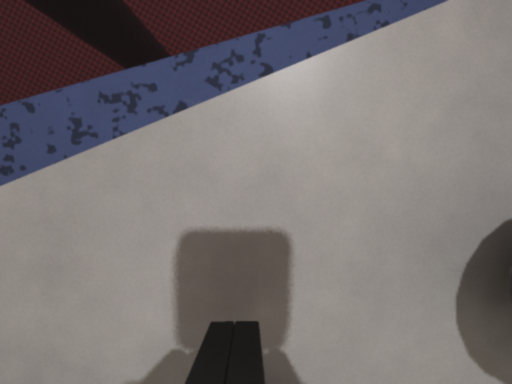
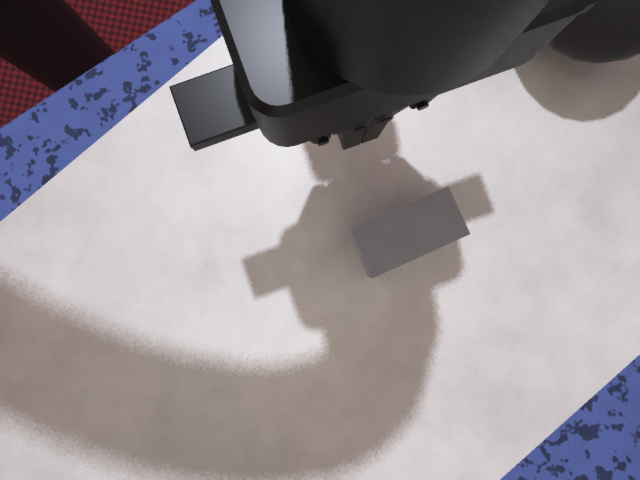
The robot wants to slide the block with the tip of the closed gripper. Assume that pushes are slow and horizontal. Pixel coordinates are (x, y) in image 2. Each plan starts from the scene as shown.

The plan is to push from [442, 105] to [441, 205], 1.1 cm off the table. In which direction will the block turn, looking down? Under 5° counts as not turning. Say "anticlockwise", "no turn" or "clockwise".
clockwise

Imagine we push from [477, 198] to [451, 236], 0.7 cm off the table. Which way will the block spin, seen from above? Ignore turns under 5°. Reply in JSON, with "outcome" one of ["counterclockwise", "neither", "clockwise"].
{"outcome": "clockwise"}

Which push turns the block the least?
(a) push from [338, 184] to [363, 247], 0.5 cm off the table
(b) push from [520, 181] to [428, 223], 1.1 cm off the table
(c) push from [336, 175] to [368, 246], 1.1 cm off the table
(b)

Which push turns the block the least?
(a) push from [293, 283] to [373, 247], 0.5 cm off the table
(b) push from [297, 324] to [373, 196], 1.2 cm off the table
(a)

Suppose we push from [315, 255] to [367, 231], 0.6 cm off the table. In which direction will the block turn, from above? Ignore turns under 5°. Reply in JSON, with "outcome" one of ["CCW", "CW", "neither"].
{"outcome": "CW"}
